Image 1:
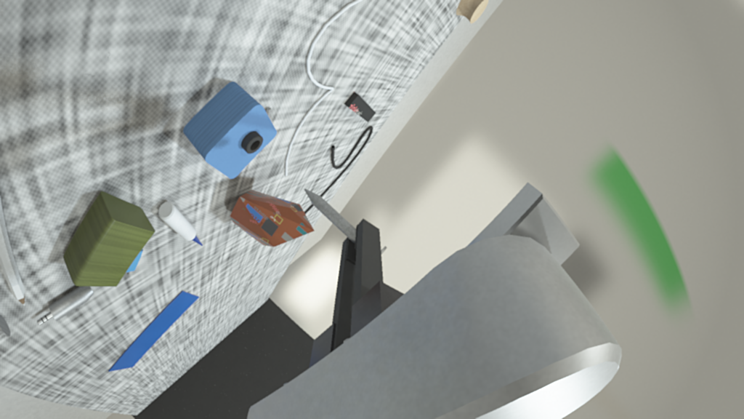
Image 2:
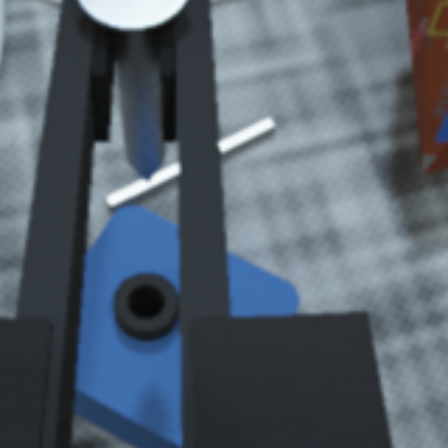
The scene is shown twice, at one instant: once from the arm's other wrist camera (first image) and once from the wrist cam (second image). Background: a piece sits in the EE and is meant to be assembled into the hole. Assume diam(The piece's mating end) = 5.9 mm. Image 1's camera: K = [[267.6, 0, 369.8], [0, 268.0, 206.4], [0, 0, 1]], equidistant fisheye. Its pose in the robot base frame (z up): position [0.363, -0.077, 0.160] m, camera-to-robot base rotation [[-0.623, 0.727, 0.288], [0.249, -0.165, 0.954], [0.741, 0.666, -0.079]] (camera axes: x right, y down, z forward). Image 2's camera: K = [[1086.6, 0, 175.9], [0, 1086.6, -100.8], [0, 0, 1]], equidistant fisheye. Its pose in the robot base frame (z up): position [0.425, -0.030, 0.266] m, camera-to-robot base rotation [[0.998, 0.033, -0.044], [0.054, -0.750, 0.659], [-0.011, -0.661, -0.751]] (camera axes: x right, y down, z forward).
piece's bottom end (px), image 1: (304,189)
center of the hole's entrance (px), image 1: (255,145)
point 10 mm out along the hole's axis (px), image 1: (266,156)
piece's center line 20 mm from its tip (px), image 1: (332,215)
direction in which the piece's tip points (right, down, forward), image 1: [-0.74, -0.67, 0.08]
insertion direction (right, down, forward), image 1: [-0.74, -0.67, 0.08]
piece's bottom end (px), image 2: (147,181)
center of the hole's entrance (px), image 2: (146,301)
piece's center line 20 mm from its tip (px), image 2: (142,115)
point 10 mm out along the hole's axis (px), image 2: (144,281)
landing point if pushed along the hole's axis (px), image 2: (154,268)
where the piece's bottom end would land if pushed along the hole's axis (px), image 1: (261,147)
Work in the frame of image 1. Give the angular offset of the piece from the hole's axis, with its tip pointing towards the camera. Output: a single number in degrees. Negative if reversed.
0
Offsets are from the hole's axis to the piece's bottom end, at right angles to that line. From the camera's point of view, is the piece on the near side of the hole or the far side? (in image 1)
The far side.
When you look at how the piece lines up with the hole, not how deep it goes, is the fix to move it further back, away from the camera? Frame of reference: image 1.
No
